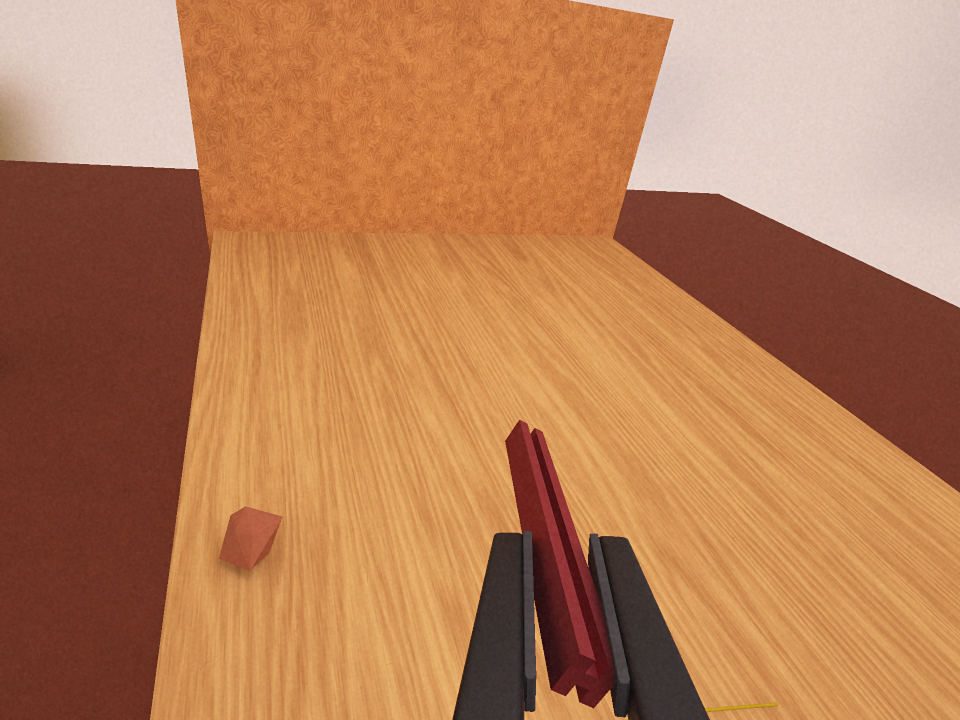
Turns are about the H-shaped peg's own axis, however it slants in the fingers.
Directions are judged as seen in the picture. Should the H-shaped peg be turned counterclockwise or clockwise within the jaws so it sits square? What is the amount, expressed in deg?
Counterclockwise, 31 degrees
